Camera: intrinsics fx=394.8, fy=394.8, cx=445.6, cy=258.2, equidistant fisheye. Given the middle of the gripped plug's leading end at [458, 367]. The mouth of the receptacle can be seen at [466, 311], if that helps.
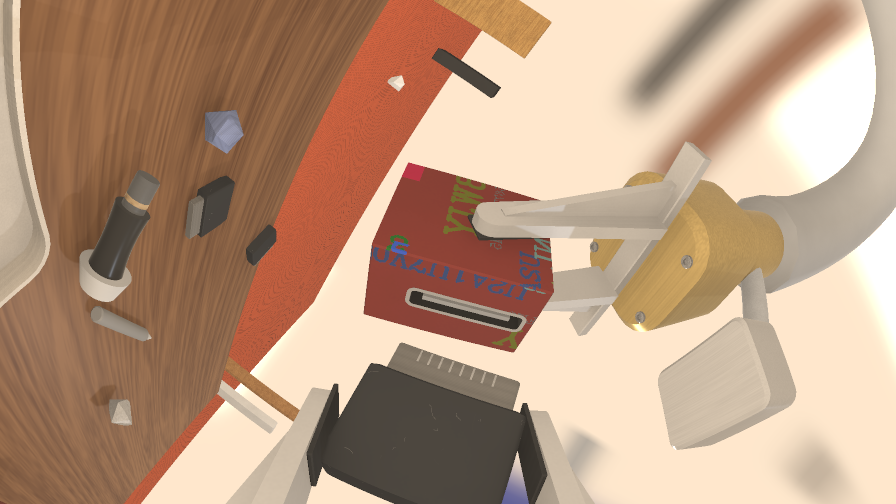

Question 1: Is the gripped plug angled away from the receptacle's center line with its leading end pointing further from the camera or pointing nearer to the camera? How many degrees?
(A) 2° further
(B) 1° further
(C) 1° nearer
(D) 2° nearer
A
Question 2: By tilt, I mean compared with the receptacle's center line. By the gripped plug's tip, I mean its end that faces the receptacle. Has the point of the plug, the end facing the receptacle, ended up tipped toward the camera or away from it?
Away from it
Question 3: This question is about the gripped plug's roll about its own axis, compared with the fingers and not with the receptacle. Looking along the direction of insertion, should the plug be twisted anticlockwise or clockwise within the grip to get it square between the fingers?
clockwise
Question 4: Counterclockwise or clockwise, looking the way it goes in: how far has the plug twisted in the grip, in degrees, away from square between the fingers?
counterclockwise, 2 degrees
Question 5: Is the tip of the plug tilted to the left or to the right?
The tip is tilted to the right.
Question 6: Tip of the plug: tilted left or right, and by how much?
Right by 11°
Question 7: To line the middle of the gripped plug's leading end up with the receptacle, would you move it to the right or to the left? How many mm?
0 mm
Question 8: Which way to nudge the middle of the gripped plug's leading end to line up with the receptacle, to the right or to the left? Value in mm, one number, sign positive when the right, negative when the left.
0
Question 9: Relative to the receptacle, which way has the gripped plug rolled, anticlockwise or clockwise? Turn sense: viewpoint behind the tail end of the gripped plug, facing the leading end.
Anticlockwise
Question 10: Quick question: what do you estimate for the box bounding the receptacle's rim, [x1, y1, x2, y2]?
[408, 289, 523, 330]
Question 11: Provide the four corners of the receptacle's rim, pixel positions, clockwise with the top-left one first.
[411, 289], [523, 318], [516, 330], [408, 302]
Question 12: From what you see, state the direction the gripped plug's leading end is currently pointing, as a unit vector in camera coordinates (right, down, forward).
[0.34, -0.61, 0.72]
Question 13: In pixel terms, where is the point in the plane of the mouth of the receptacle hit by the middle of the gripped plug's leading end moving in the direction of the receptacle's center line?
[466, 311]
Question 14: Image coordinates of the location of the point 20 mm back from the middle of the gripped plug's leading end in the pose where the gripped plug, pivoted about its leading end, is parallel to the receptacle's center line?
[447, 439]
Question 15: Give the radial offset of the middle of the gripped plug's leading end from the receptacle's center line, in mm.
0
